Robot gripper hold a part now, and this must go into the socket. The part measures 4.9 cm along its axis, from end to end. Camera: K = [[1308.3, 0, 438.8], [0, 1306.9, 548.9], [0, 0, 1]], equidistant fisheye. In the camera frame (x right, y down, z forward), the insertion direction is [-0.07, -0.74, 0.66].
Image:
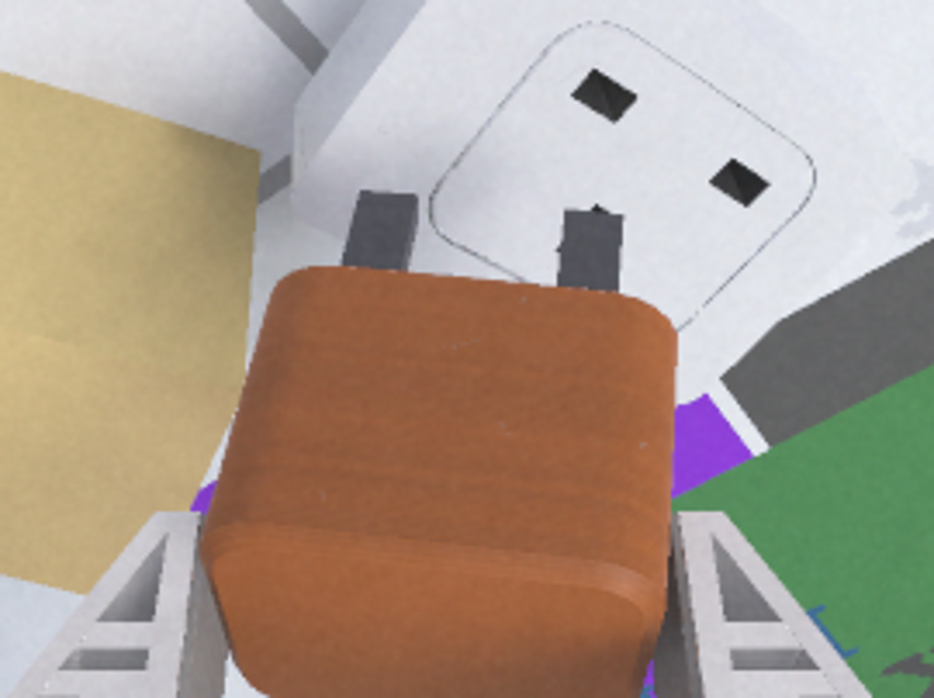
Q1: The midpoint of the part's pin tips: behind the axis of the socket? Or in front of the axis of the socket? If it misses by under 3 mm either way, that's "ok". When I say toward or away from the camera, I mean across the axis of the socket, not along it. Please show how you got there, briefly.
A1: Tip at (489, 271), socket at (626, 194)
Gap along the axis ≈ 15.8 mm
Pushed straight in, it lands at (477, 197)
Its miss has a component of 32.0 px toward the viewer
Scale that way ≈ 6.69 px/mm
Offset = 32.0 / 6.69 = 4.8 mm
=> in front
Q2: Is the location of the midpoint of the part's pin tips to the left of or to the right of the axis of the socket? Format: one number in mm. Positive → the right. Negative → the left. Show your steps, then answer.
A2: Tip at (489, 271), socket at (626, 194)
Gap along the axis ≈ 15.8 mm
Pushed straight in, it lands at (477, 197)
Its miss has a component of 145.3 px to the left
Scale that way ≈ 8.11 px/mm
Offset = 145.3 / 8.11 = 17.9 mm
=> -17.9
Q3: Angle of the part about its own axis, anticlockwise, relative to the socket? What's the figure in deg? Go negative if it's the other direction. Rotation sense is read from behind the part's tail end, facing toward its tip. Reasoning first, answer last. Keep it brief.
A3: Across its tip, its midline runs from (366, 260) to (614, 285)
Matched to the socket, that would run from (384, 212) to (586, 329)
So it's rolled about 34° anticlockwise
=> 34
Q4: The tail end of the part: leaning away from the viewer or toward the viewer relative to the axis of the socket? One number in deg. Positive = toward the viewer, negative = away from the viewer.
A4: -7
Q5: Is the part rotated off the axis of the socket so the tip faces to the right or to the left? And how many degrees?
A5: right, 14°
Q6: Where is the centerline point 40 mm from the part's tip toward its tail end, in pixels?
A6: (441, 574)
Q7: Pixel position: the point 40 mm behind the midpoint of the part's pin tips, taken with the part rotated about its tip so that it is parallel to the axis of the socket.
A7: (530, 532)
